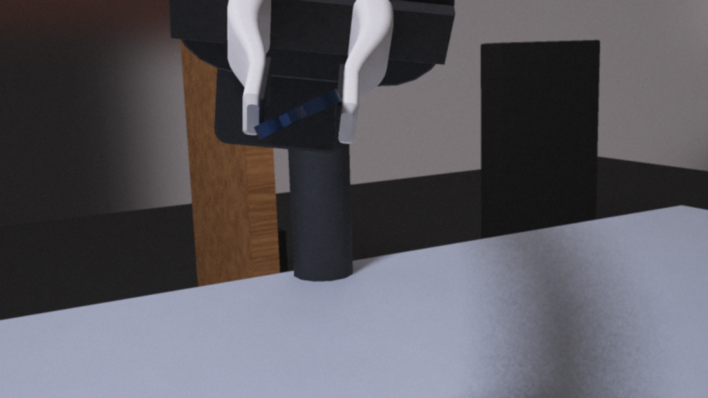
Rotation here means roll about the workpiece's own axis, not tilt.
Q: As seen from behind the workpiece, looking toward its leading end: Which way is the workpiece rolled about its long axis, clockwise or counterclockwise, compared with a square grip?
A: clockwise

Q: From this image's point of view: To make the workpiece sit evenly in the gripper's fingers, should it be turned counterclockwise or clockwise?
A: clockwise

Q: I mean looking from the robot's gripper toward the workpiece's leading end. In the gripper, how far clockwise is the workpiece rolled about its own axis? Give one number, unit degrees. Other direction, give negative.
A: 30

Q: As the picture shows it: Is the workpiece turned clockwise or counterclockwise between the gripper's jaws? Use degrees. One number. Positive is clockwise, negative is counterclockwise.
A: -30
